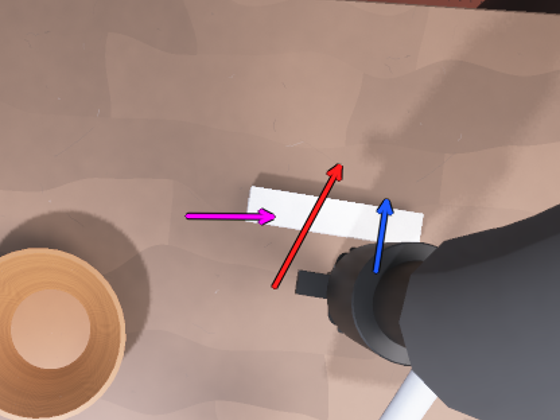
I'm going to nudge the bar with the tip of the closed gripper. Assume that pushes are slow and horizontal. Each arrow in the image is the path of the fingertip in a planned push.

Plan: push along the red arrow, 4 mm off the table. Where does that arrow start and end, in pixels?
From [274, 286] to [339, 166]

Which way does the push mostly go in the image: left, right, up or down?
up

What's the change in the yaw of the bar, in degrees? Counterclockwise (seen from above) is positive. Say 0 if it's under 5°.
-48
